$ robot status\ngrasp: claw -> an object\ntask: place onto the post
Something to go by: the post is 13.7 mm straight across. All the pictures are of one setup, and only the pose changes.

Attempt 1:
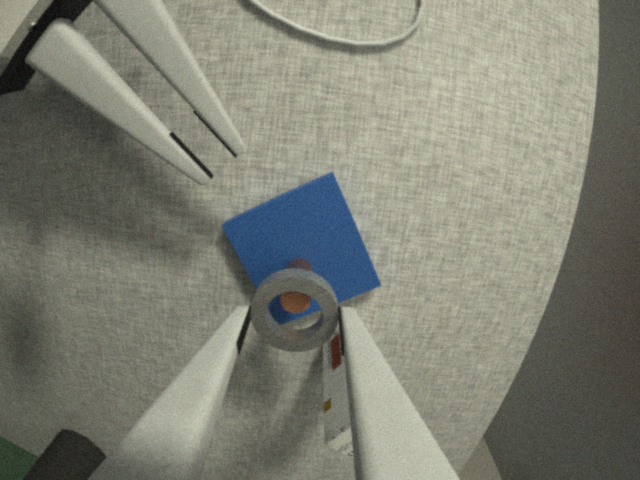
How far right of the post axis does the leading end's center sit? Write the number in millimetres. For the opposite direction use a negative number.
0.4

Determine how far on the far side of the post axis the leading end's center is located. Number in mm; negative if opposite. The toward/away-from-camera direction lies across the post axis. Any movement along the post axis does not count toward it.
-0.1
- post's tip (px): (295, 302)
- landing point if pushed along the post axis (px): (296, 302)

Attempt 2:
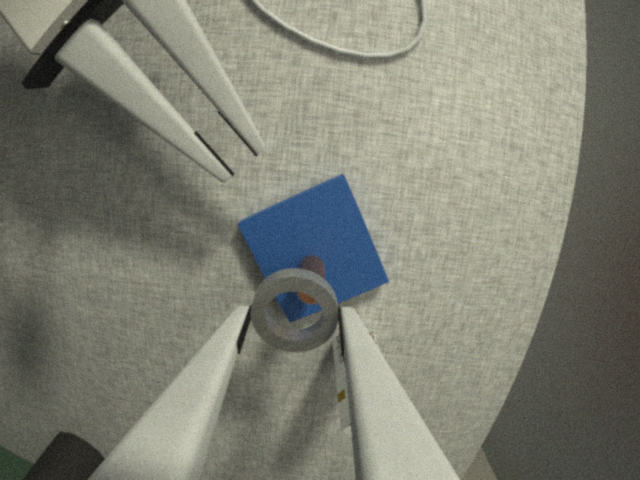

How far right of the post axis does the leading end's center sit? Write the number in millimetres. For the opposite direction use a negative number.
-6.9

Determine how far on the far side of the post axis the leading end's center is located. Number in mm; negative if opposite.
1.2
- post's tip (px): (311, 293)
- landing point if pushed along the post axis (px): (296, 294)

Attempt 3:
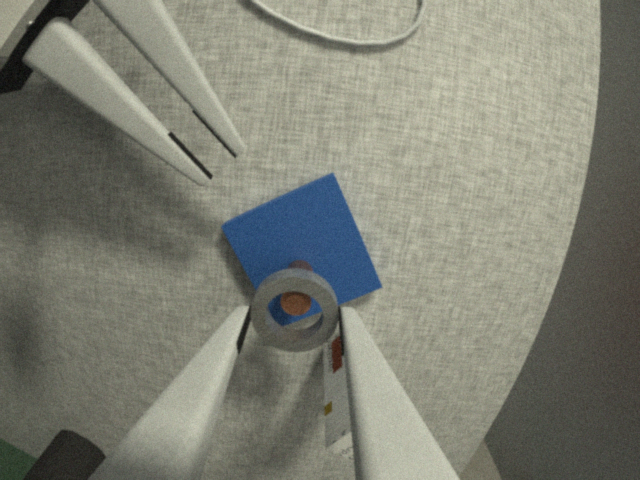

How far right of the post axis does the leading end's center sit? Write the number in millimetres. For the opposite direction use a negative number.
0.0

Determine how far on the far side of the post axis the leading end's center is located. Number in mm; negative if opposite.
0.0
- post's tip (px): (295, 304)
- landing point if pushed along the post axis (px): (295, 304)

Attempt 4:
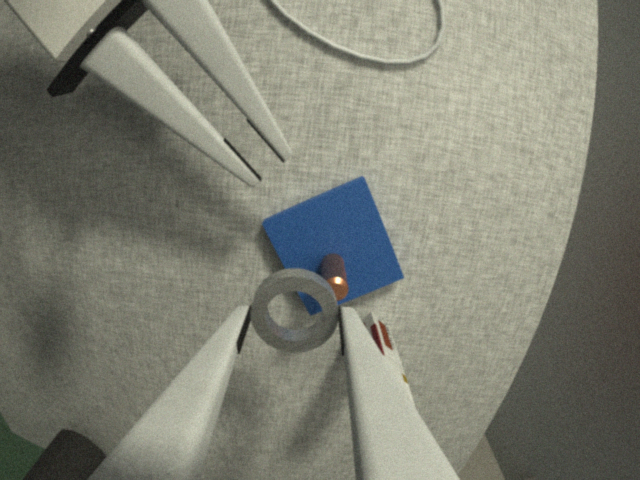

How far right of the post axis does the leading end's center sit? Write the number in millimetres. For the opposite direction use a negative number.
-18.7

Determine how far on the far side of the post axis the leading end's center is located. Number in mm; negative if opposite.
-4.4
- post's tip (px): (335, 291)
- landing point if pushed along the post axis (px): (298, 283)

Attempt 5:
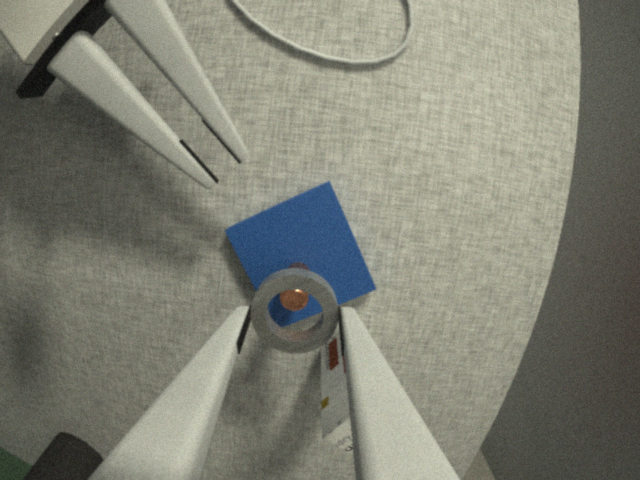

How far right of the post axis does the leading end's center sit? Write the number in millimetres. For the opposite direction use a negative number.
1.2

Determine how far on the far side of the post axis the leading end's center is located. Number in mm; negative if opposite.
-1.9
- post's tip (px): (293, 299)
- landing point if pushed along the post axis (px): (297, 296)

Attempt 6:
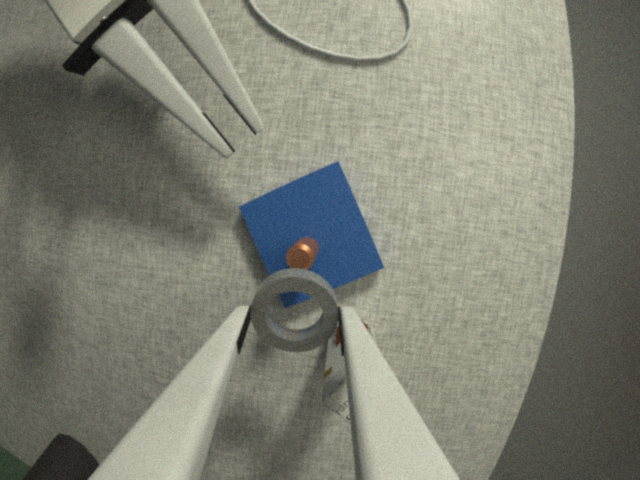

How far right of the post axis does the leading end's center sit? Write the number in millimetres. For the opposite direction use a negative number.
0.4

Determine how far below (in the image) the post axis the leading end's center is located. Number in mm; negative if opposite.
18.2
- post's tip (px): (299, 258)
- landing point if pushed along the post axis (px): (300, 295)

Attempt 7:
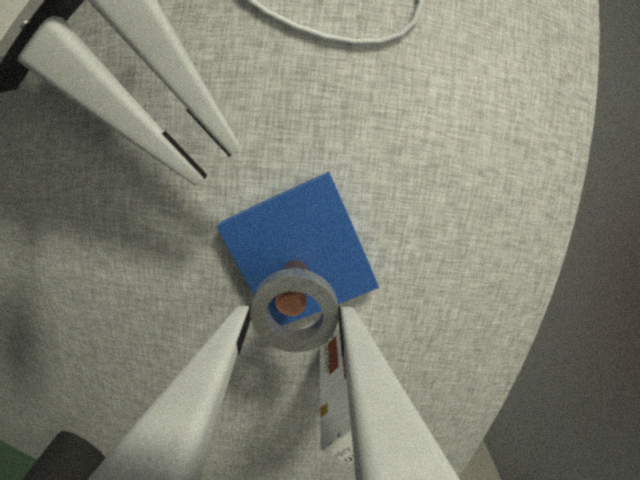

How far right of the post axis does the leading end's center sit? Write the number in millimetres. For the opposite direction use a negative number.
2.2

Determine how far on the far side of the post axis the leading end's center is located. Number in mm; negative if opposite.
0.4
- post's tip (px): (290, 304)
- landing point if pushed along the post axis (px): (295, 306)

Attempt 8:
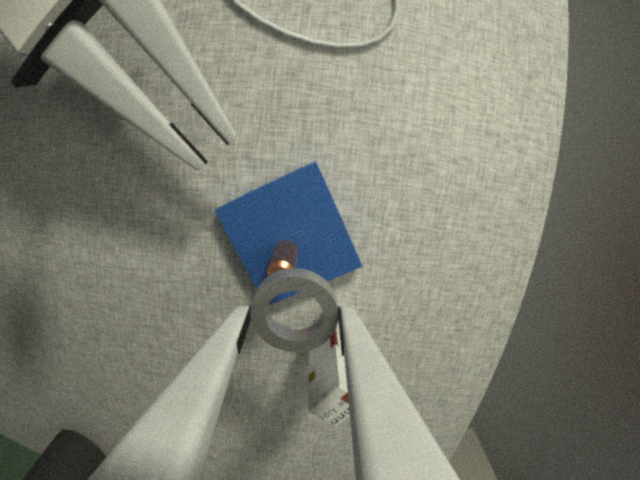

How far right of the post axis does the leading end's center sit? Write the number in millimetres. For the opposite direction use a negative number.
9.2

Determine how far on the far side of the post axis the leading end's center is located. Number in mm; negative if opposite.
4.1
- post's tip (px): (280, 275)
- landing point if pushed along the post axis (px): (297, 285)
